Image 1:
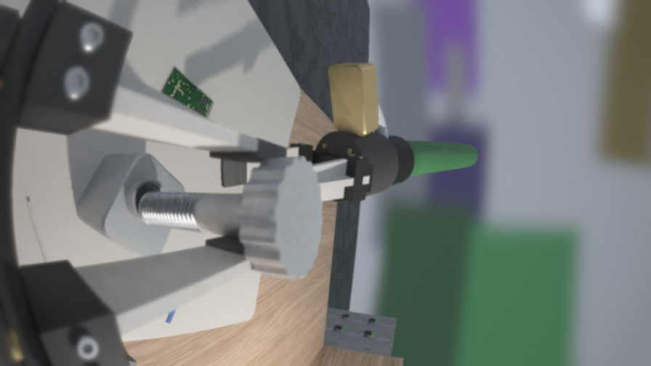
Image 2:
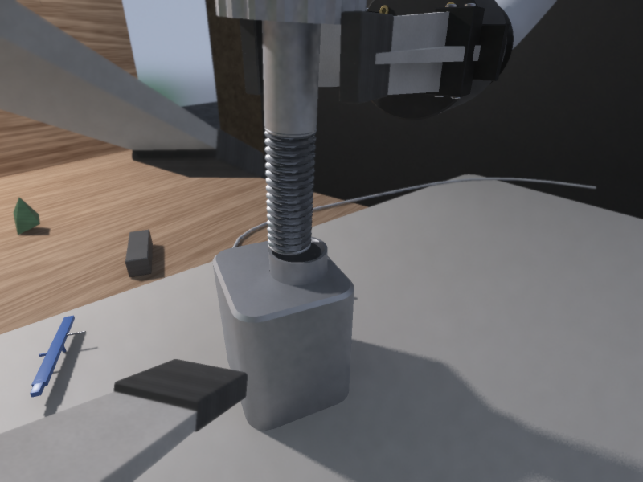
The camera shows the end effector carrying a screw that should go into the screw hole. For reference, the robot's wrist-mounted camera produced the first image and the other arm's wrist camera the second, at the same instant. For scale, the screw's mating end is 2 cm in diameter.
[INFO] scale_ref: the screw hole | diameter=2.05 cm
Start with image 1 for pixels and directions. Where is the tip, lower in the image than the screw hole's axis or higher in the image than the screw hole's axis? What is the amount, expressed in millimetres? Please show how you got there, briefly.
Tip at (151, 208), screw hole at (150, 199)
Gap along the axis ≈ 0.9 mm
Pushed straight in, it lands at (150, 207)
Its miss has a component of 7.6 px toward the bottom of the picture
Scale that way ≈ 1.65 px/mm
Offset = 7.6 / 1.65 = 4.6 mm
Final answer: Lower, 4.6 mm
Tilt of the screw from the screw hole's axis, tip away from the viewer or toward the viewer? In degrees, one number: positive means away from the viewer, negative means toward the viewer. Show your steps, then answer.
If it were straight, the screw would be seen about 33° from end-on
It's seen about 33° from end-on
Its tail end leans 33 - 33 = 0°
Final answer: 0
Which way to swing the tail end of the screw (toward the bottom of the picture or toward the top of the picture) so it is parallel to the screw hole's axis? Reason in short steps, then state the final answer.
Tip at (151, 208)
50 mm back along its center line: (206, 213)
If it were straight, that would be at (205, 221)
The difference has a component of 8.6 px toward the top of the picture
At about 2.08 px/mm, that's 8.6 / 2.08 = 4.1 mm
Its tail end leans asin(4.1 / 50) = 5° that way, so its tip points toward the bottom of the picture
Final answer: Down
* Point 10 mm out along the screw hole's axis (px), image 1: (158, 201)
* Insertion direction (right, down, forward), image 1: [-0.95, -0.06, 0.31]
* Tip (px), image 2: (289, 244)
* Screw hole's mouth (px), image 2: (298, 248)
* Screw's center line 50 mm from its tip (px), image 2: (290, 132)
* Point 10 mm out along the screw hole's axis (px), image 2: (297, 228)
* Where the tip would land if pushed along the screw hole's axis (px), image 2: (289, 245)
